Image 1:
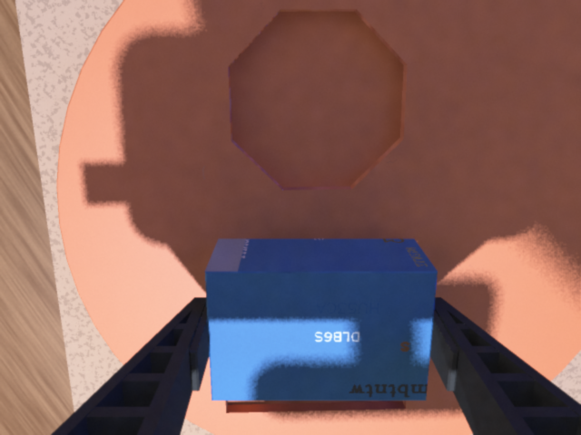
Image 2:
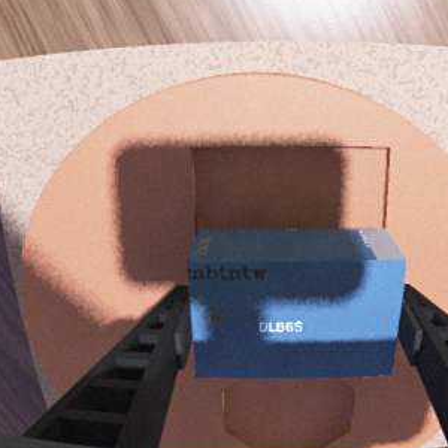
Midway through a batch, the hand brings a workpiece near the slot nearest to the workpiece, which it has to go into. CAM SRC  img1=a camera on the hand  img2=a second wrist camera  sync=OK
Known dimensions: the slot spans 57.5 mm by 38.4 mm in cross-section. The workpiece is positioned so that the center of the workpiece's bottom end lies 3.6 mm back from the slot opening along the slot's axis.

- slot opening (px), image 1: (316, 357)
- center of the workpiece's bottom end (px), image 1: (315, 296)
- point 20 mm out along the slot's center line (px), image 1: (321, 397)
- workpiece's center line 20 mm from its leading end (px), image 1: (319, 330)
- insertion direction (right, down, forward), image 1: [-0.02, -0.27, 0.96]
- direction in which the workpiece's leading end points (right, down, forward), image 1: [0.00, -0.29, 0.96]
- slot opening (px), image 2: (290, 210)
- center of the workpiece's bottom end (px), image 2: (292, 284)
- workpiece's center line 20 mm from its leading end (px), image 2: (296, 316)
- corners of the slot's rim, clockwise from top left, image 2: (190, 147), (390, 146), (382, 269), (197, 269)
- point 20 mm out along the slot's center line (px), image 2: (292, 234)
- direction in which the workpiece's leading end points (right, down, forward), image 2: [0.00, -0.29, 0.96]
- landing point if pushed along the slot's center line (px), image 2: (292, 279)
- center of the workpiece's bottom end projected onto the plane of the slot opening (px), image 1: (314, 291)

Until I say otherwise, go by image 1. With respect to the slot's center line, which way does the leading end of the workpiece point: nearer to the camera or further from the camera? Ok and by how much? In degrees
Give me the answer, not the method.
nearer, 1°

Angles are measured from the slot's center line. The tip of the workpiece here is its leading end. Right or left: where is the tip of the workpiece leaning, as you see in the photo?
right

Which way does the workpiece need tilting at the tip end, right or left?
Left

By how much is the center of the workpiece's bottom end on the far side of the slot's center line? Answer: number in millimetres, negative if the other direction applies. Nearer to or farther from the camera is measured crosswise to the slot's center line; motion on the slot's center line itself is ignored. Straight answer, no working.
-22.3

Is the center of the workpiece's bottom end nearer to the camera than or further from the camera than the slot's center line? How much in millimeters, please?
nearer, 22.3 mm

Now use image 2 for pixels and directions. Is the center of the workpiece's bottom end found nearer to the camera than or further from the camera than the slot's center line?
further

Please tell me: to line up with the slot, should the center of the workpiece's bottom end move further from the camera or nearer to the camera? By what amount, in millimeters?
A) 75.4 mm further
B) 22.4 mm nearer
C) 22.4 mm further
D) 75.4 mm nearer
B
